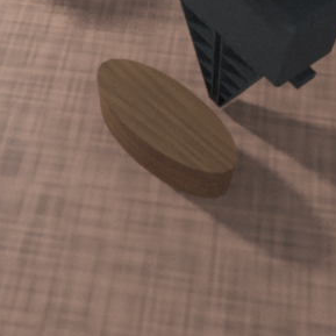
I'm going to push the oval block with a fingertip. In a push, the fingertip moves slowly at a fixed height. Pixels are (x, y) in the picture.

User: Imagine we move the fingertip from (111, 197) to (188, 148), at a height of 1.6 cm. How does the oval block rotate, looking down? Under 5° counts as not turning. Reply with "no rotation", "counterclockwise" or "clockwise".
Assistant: counterclockwise
